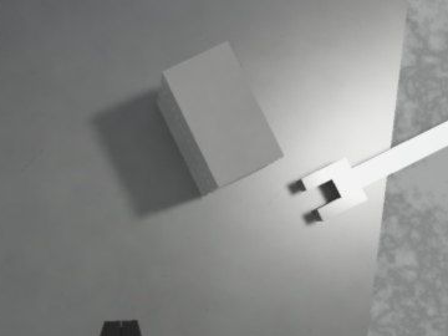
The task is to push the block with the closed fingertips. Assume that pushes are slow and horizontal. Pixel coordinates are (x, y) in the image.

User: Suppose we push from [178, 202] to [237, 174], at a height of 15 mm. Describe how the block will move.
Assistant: It slides, and turns counterclockwise by about 35° (seen from above).
